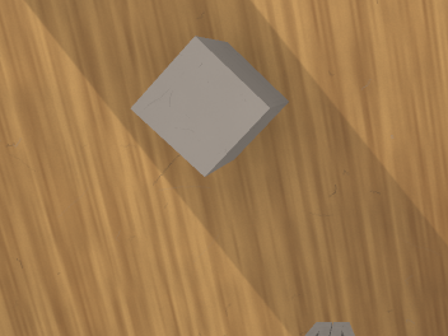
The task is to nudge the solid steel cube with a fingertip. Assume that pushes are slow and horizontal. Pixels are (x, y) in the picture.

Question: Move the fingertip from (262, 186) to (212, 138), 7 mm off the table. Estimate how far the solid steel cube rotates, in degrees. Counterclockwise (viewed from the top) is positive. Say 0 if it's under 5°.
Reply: -37
